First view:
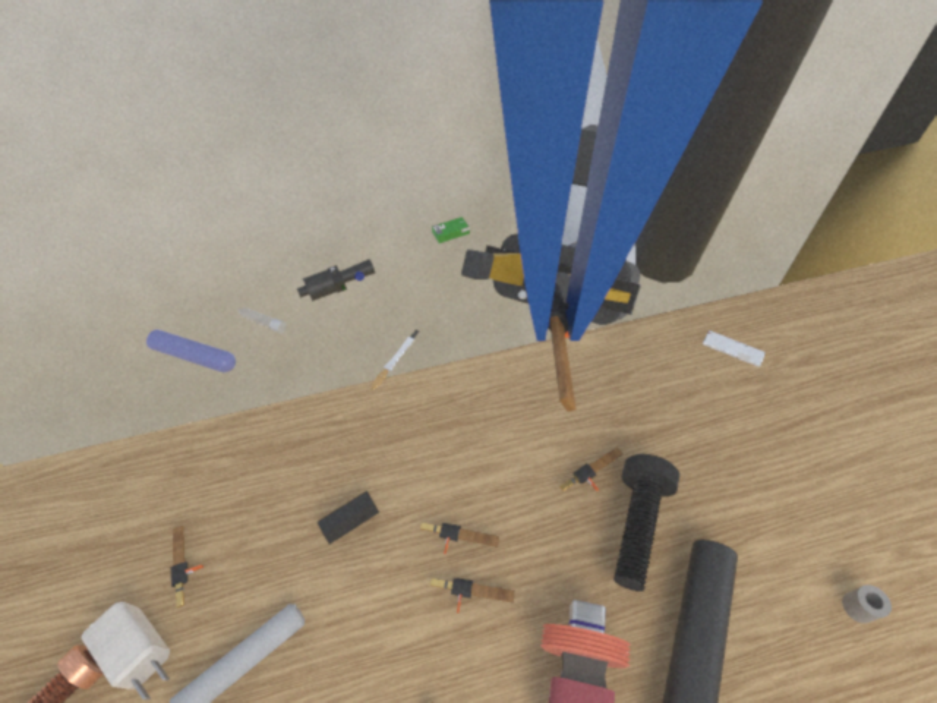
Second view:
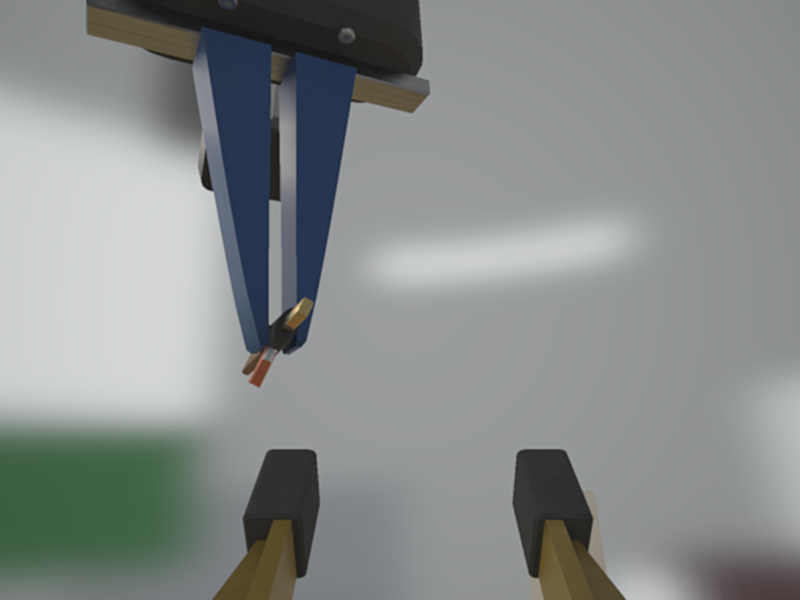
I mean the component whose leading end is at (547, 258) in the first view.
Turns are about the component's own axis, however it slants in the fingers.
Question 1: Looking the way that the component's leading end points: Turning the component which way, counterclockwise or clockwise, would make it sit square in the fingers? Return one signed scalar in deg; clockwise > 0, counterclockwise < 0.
+26.8
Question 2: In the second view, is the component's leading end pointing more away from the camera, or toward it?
Toward
